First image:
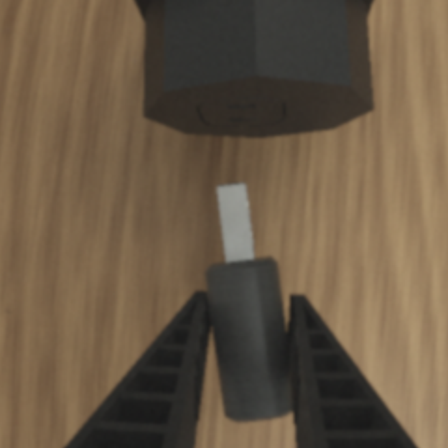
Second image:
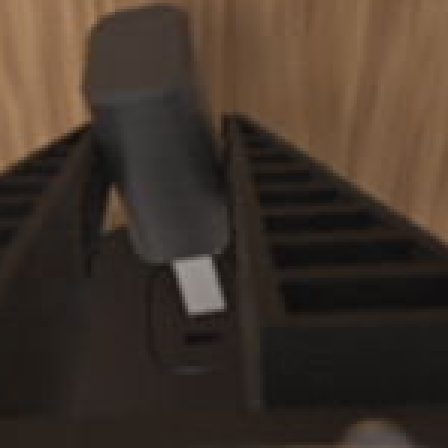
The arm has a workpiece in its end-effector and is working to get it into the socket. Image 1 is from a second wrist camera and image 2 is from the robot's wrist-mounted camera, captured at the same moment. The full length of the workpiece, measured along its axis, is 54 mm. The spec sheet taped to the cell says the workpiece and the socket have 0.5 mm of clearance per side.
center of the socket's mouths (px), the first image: (242, 113)
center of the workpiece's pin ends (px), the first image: (232, 186)
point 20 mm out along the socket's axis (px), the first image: (244, 191)
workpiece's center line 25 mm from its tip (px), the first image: (245, 291)
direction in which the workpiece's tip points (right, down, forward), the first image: [-0.12, -0.99, 0.01]
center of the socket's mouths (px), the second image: (201, 310)
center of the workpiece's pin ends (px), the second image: (205, 280)
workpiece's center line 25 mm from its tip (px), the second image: (175, 181)
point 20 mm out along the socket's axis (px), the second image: (189, 247)
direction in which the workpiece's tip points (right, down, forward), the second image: [0.23, 0.82, 0.53]
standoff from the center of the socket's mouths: 20 mm
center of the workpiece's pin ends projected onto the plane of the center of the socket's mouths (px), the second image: (216, 342)
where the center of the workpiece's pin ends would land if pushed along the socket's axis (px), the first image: (230, 105)
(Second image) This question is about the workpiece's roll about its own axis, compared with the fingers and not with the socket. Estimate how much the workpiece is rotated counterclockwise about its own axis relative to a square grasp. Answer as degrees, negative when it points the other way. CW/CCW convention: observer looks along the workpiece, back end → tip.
+1
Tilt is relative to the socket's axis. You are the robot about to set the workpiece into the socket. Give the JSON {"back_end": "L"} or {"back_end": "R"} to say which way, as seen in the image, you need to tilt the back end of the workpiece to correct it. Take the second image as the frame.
{"back_end": "R"}
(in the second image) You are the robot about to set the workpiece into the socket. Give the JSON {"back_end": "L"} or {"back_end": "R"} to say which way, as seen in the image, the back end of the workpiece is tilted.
{"back_end": "L"}
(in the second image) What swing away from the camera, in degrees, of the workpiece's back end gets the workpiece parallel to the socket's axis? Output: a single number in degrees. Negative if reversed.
-5
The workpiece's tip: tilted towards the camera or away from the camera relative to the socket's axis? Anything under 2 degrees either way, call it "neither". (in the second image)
towards
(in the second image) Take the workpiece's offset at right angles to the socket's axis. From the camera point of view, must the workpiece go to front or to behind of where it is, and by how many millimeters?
To behind, 8 mm
